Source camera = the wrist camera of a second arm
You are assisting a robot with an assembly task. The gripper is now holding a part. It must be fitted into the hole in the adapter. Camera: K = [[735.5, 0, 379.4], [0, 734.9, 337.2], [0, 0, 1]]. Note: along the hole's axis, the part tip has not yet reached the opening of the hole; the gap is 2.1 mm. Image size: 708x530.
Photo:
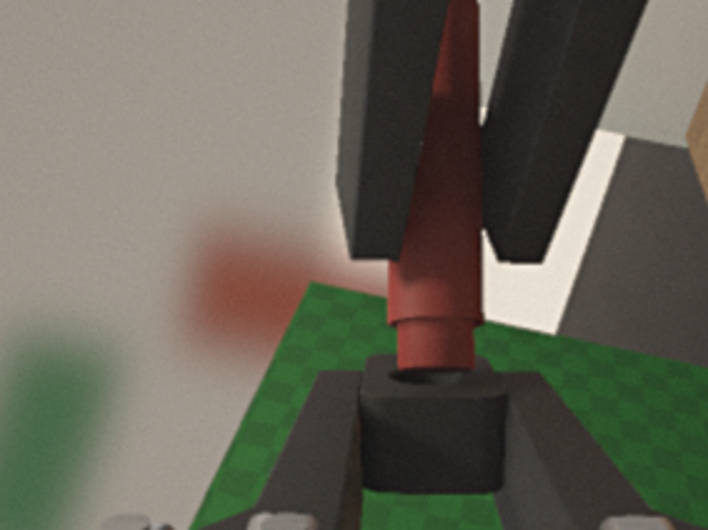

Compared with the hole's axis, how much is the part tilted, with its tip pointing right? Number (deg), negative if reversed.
1

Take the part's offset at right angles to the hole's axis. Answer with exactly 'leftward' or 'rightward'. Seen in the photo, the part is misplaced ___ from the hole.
rightward

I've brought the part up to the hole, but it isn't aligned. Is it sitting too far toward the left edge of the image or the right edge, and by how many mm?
The right edge, 1.4 mm
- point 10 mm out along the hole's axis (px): (428, 318)
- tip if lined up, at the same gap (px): (428, 363)
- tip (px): (436, 369)

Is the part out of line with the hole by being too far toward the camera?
Yes

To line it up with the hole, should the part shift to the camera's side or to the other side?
the other side
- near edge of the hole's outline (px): (427, 384)

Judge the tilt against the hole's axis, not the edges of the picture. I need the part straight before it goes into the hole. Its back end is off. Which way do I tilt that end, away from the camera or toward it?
Toward the camera.

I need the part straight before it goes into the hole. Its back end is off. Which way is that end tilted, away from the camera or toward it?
Away from the camera.
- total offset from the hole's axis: 0.52 cm
